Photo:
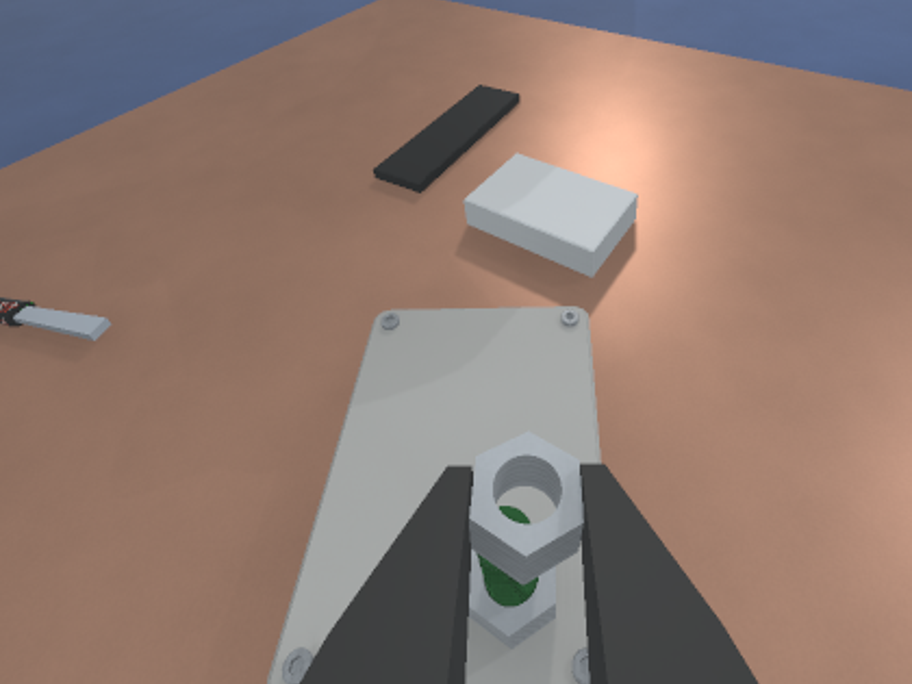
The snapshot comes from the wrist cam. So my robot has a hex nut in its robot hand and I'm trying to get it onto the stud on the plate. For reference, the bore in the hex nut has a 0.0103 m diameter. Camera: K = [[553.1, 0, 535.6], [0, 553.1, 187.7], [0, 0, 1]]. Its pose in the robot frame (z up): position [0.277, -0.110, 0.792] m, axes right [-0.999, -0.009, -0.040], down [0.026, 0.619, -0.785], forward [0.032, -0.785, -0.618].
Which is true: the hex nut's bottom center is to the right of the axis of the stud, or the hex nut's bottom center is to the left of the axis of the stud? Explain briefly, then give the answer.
Bottom at (524, 518), stud at (504, 536)
Gap along the axis ≈ 7.1 mm
Pushed straight on, it lands at (527, 536)
Its miss has a component of 22.9 px right
Scale that way ≈ 6.2 px/mm
Offset = 22.9 / 6.2 = 3.7 mm
Answer: Right
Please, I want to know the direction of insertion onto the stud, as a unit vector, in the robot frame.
[0.00, 0.00, -1.00]
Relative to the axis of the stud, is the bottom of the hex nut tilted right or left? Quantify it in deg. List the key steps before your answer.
Bottom at (524, 518)
10 mm back along its center line: (527, 482)
If it were straight, that would be at (521, 489)
The difference has a component of 7.9 px right
At about 6.96 px/mm, that's 7.9 / 6.96 = 1.1 mm
Its back end leans asin(1.1 / 10) = 6° that way, so its bottom points left
Answer: Left, 6°
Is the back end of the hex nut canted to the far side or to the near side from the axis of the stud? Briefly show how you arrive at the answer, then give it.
If it were straight, the hex nut would be seen about 21° from end-on
It's seen about 27° from end-on
Its back end leans 27 - 21 = 6° to the far side, so its bottom points to the near side
Answer: Far side
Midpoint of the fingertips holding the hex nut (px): (526, 474)
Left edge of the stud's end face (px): (474, 543)
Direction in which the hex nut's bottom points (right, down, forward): [-0.05, 0.85, 0.53]
